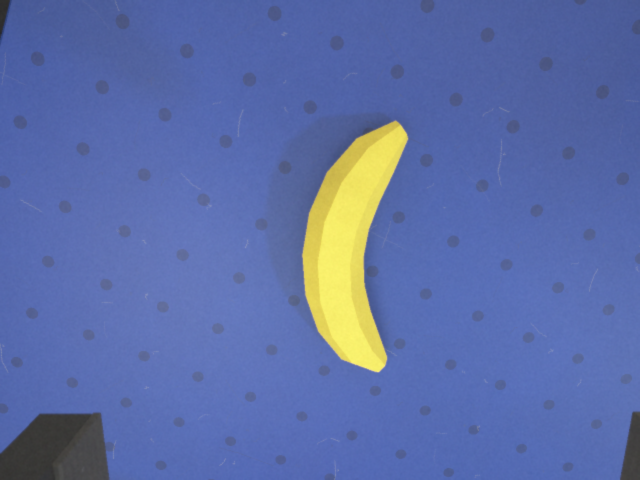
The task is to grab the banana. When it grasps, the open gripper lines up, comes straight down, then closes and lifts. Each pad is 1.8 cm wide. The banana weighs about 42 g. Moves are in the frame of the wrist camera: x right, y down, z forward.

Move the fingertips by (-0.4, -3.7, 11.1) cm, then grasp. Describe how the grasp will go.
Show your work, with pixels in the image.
Open fingertips: (214, 254) and (449, 254)
Their height above the table: 0.7 cm
Way in: clear.
The fingers overlap it by 1.7 cm from their tips.
Width at the pads: 2.7 cm
Once gripped, the pads press on it about 5° from head-on.
Weight: about 42 g
Center of mass: (346, 256), 0.6 cm horizontally from the middle of where it's gripped
The pads can hold that.
Answer: It's held firmly, and lifts cleanly.

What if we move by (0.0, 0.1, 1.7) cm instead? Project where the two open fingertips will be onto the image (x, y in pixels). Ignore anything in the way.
(140, 420) and (576, 419)

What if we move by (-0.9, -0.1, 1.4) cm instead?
(98, 417) and (548, 417)

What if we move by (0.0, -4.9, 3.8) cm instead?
(168, 220) and (536, 221)

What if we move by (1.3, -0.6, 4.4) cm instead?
(216, 363) and (566, 363)

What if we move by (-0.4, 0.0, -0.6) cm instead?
(70, 464) and (622, 463)
